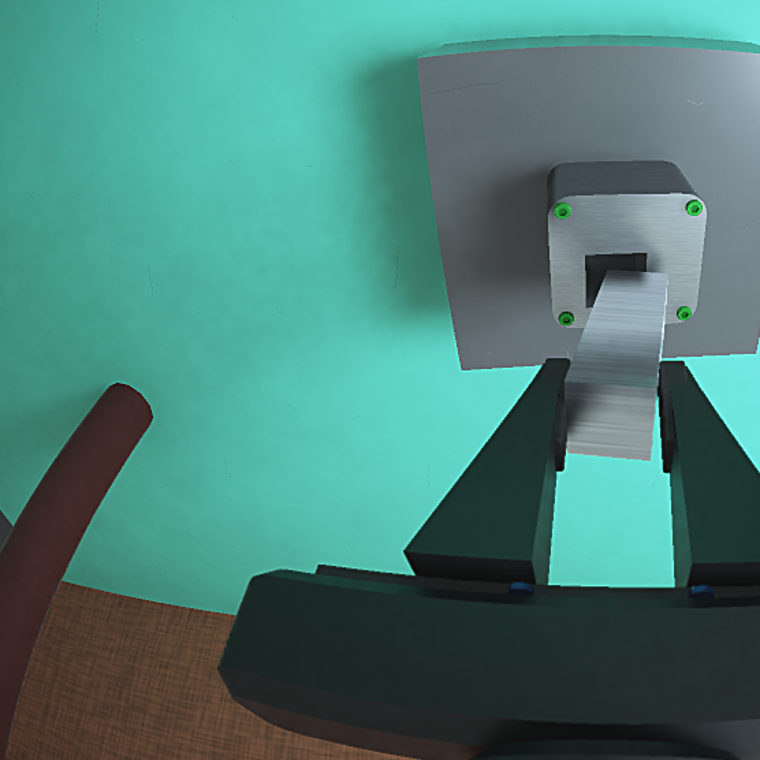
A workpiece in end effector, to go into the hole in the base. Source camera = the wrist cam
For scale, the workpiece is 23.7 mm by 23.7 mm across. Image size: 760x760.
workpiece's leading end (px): (636,299)
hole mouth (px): (615,280)
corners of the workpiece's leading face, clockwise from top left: (607,269), (668,273), (664,328), (606,323)
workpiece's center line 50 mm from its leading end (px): (623,358)
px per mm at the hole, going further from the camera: 2.2
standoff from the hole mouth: 5.5 mm
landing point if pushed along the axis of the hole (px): (634,292)

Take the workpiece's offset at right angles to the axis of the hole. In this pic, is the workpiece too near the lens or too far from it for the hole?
Too far

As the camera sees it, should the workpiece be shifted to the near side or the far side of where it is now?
the near side

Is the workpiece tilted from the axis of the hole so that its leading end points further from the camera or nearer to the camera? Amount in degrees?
further, 11°

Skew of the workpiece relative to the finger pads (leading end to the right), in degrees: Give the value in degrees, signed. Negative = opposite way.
6

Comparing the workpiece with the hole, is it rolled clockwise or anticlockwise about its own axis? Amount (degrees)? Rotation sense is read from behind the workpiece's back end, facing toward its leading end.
0°
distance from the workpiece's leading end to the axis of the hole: 9.7 mm
